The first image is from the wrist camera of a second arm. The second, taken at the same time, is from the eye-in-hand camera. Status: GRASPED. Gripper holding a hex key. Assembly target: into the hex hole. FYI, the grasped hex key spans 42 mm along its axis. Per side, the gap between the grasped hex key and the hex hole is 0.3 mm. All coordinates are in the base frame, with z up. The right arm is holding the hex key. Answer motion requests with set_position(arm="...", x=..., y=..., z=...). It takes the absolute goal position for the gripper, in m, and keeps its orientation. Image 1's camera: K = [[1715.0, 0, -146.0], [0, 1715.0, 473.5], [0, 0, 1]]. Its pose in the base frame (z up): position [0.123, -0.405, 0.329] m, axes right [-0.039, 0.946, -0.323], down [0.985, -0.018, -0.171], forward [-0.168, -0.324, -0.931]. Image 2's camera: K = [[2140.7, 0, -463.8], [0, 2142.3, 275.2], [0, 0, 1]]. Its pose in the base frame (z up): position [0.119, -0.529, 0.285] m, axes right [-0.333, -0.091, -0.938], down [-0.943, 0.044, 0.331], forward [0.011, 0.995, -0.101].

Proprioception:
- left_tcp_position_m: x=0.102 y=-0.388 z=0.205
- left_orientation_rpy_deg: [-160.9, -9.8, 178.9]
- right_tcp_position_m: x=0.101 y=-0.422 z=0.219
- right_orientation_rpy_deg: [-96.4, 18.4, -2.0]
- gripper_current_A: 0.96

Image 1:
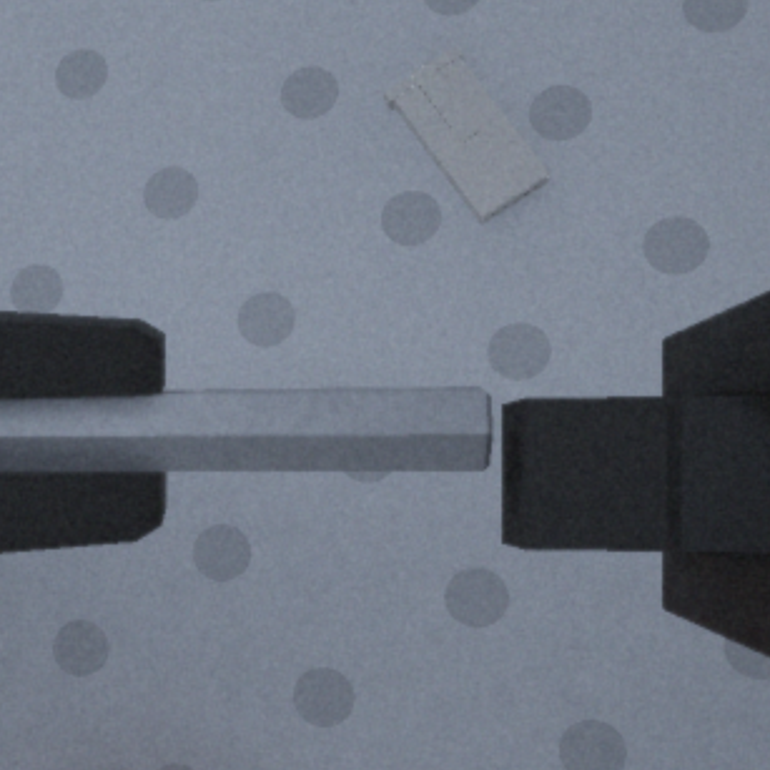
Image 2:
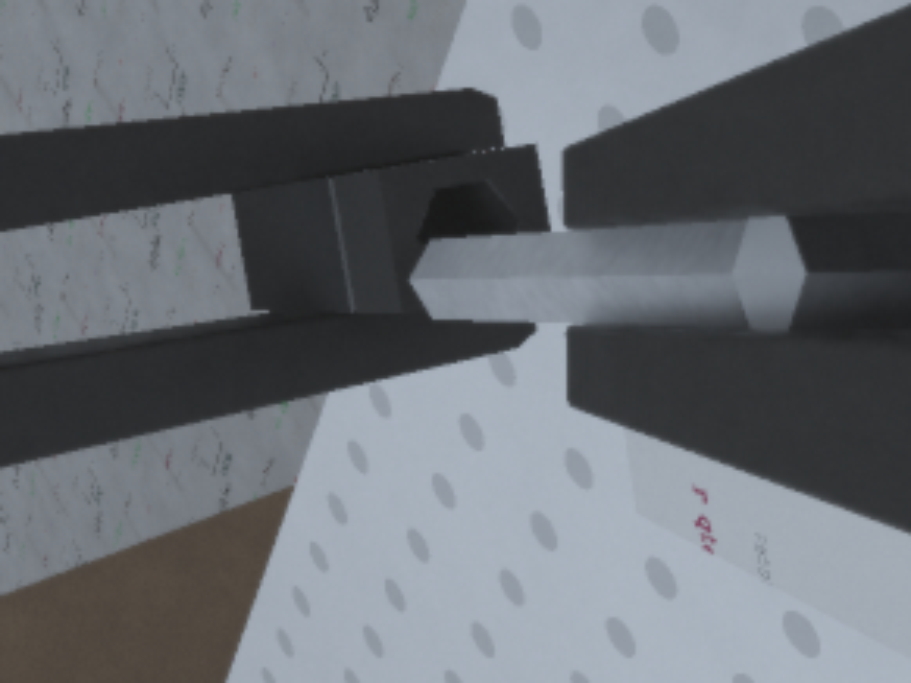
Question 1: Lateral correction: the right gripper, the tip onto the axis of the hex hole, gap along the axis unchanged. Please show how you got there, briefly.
Now at x=0.101 y=-0.422 z=0.219
Move by x=0.002 y=0.000 z=-0.003
x: 0.101 + 0.002 = 0.103
y: -0.422 + 0.000 = -0.422
z: 0.219 - 0.003 = 0.216
Answer: set_position(arm="right", x=0.103, y=-0.422, z=0.216)
